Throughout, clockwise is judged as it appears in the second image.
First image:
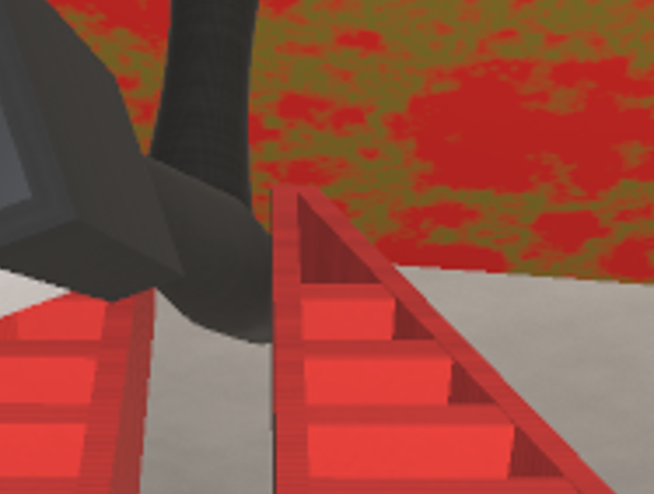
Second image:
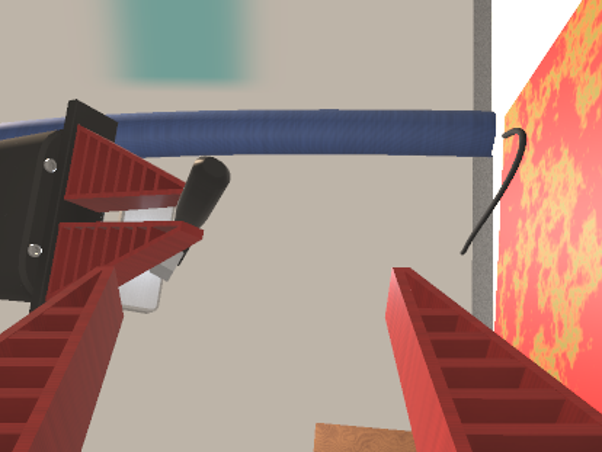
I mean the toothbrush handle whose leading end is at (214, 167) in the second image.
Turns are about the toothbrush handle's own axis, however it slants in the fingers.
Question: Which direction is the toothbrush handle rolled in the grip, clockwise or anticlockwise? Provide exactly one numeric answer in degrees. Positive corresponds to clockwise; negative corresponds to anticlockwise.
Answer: 20
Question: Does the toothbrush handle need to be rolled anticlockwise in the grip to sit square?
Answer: Yes
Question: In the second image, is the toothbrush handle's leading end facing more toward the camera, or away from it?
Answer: Toward
